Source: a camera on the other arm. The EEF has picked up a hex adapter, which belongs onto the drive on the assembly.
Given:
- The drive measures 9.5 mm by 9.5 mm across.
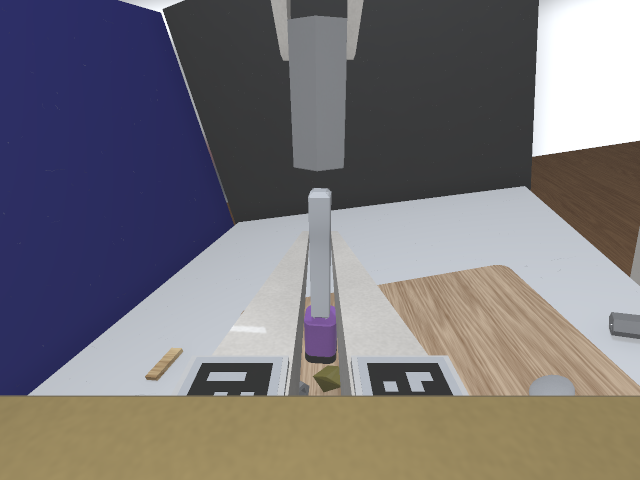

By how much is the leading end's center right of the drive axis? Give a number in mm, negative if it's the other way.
0.0
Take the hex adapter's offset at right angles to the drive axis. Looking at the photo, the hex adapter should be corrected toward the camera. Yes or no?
No
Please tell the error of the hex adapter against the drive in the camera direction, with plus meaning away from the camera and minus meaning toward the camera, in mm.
-4.0 mm
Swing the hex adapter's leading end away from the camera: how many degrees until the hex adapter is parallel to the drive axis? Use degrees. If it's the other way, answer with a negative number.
0
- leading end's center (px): [319, 164]
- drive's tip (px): [319, 190]
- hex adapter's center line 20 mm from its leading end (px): [319, 112]
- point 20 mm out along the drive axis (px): [319, 142]
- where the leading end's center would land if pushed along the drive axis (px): [319, 192]
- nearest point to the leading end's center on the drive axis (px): [319, 162]
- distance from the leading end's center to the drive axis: 4.0 mm
